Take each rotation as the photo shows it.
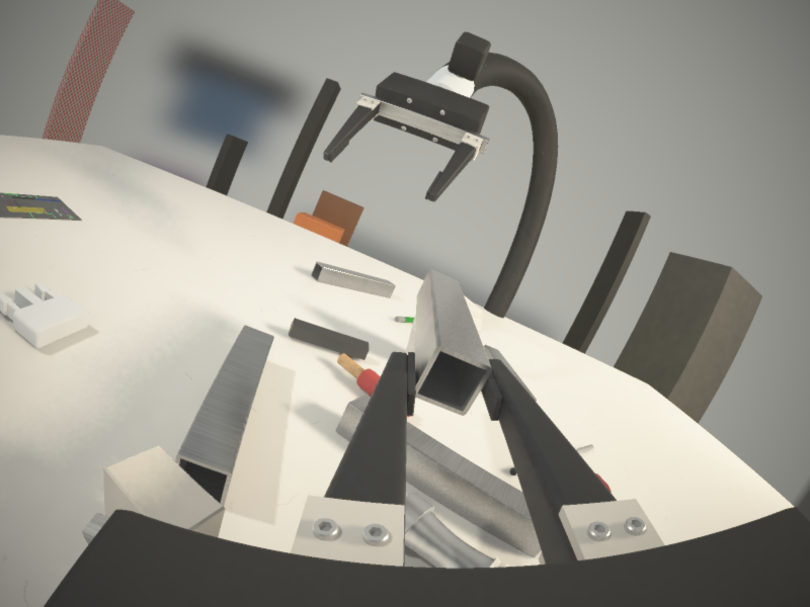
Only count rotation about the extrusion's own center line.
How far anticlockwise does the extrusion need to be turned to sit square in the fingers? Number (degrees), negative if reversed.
19
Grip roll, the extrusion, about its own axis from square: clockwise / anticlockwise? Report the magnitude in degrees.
19° clockwise
